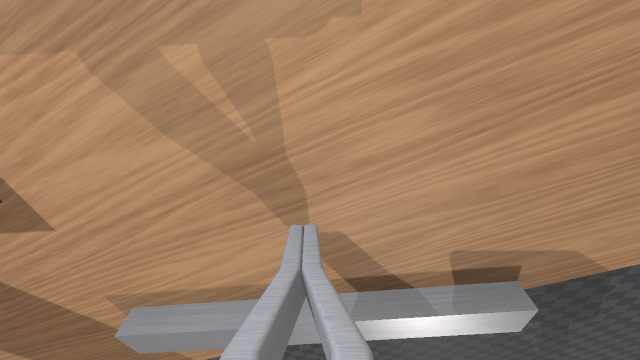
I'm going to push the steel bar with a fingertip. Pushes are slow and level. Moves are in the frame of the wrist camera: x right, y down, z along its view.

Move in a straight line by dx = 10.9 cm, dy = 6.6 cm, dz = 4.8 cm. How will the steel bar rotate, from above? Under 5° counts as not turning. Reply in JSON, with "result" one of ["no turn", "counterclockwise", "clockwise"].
{"result": "clockwise"}

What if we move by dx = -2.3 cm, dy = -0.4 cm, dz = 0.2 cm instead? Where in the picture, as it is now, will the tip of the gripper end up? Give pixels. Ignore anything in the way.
[254, 230]
